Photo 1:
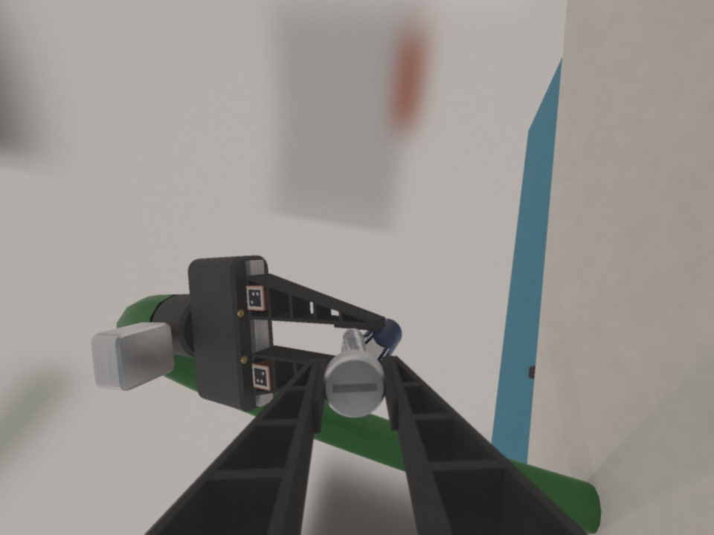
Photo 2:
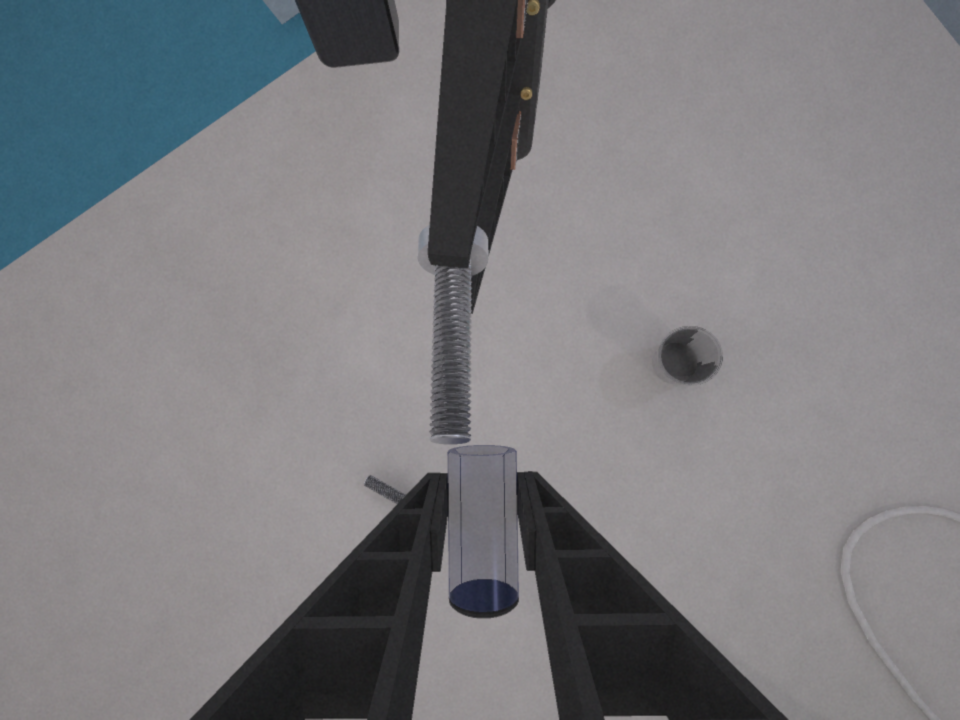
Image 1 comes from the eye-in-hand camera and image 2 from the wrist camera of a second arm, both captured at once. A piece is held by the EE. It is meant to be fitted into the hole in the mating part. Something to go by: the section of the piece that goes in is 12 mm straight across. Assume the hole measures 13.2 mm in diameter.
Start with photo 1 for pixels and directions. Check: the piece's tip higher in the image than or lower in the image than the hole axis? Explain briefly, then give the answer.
Tip at (353,338), hole at (370,352)
Gap along the axis ≈ 4.0 mm
Pushed straight in, it lands at (355,336)
Its miss has a component of 14.5 px toward the top of the picture
Scale that way ≈ 1.75 px/mm
Offset = 14.5 / 1.75 = 8.3 mm
Final answer: Higher
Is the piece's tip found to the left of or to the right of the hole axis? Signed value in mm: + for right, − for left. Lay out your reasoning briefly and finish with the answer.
Tip at (353,338), hole at (370,352)
Gap along the axis ≈ 4.0 mm
Pushed straight in, it lands at (355,336)
Its miss has a component of 15.6 px left
Scale that way ≈ 1.72 px/mm
Offset = 15.6 / 1.72 = 9.1 mm
Final answer: -9.1
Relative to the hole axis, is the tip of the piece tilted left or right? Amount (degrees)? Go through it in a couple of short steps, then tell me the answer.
Tip at (353,338)
50 mm back along its center line: (354,371)
If it were straight, that would be at (315,370)
The difference has a component of 36.4 px right
At about 2.32 px/mm, that's 36.4 / 2.32 = 15.7 mm
Its rear end leans asin(15.7 / 50) = 18° that way, so its tip points left
Final answer: 18 degrees left
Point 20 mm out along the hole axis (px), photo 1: (360,364)
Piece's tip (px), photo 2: (450,441)
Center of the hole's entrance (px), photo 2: (481,450)
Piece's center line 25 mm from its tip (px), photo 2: (451,357)
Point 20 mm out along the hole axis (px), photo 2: (481,382)
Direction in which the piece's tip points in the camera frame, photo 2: [0.01, 0.94, -0.34]
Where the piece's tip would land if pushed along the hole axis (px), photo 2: (450,455)
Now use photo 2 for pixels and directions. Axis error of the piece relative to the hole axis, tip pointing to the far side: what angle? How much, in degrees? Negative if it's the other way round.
-18
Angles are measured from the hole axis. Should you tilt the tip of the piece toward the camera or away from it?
away
